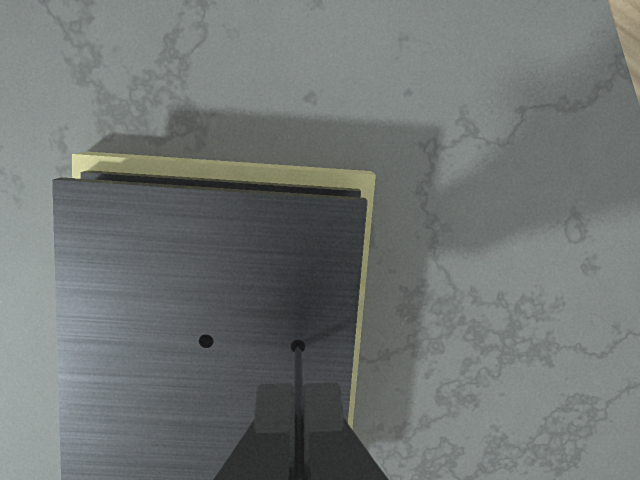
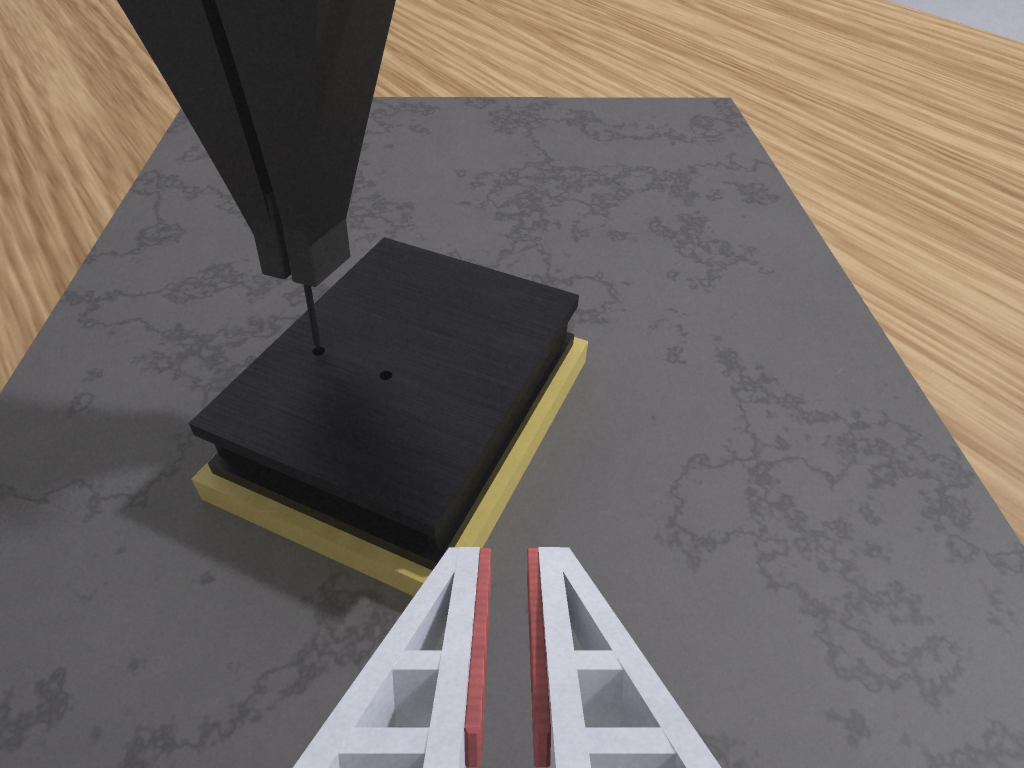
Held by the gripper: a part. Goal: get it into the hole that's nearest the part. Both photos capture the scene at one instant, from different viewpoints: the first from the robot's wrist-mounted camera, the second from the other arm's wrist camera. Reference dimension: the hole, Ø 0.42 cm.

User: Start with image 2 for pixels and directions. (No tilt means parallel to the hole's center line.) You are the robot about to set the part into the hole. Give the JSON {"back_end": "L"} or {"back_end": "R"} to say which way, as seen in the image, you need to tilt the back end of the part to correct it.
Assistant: {"back_end": "L"}
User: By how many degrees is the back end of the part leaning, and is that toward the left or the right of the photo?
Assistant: 3.0°, toward the right.
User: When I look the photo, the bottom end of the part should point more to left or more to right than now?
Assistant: right
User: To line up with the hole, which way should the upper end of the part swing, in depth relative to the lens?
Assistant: Toward the lens
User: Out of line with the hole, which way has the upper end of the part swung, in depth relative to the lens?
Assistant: Away from the lens
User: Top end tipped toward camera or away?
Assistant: away
